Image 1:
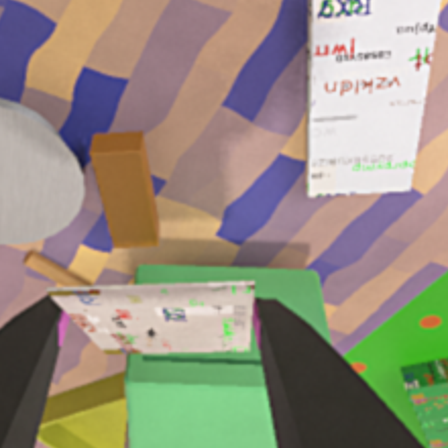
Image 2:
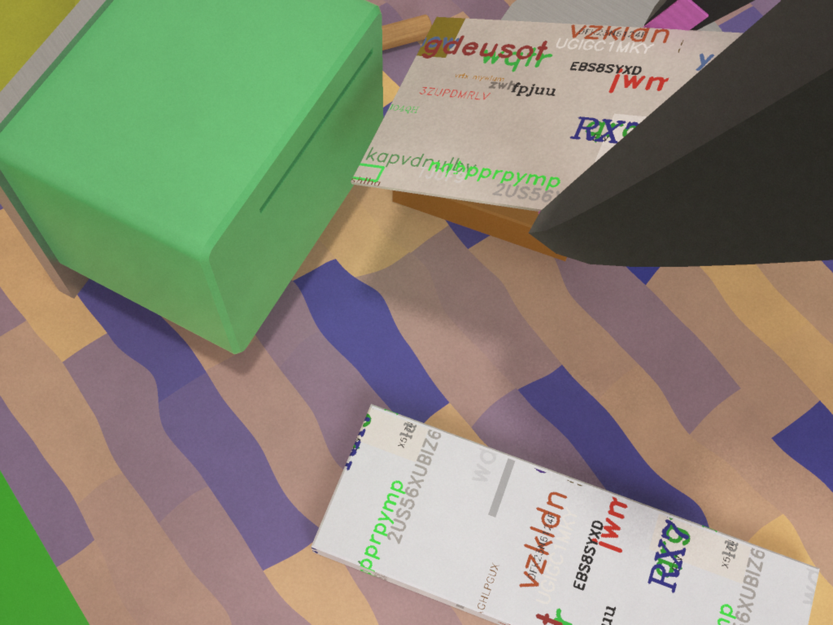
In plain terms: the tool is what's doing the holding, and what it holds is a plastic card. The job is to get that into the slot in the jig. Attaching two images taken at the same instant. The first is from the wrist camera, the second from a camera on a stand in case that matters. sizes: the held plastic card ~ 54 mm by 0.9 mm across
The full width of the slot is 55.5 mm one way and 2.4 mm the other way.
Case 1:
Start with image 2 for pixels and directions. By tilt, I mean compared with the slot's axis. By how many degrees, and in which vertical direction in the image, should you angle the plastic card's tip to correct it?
15° up
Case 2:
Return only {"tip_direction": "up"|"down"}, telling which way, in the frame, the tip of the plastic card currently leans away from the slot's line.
{"tip_direction": "down"}
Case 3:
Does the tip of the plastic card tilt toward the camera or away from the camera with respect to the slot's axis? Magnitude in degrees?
Away, 16°
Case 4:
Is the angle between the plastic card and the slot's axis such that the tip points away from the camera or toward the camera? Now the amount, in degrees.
Away, 16°
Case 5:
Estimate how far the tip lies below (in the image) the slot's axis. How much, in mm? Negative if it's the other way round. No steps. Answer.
-14.7
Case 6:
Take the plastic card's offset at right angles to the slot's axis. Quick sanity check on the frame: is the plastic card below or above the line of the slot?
Above
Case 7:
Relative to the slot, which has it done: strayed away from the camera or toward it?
away
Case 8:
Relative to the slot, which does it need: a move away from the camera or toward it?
toward
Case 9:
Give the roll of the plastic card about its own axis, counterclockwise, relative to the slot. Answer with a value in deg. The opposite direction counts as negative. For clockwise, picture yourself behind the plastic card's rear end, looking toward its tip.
1
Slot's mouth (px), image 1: [211, 360]
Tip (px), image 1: [177, 351]
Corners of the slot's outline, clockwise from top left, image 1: [142, 355], [281, 360], [282, 366], [142, 360]
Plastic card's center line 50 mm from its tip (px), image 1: [163, 319]
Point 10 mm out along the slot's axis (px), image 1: [213, 346]
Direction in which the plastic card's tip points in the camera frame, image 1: [0.09, 0.49, 0.87]
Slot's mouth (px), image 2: [318, 127]
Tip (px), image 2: [395, 97]
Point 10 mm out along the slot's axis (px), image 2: [353, 143]
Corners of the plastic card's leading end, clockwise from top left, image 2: [433, 20], [434, 23], [353, 179], [352, 177]
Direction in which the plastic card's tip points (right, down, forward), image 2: [-0.86, -0.18, 0.47]
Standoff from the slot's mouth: 14.2 mm
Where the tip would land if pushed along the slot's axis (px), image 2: [345, 74]
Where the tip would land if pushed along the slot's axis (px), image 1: [176, 371]
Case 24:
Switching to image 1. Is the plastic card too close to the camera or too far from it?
Too close
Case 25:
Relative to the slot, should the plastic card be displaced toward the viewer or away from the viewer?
Away from the viewer
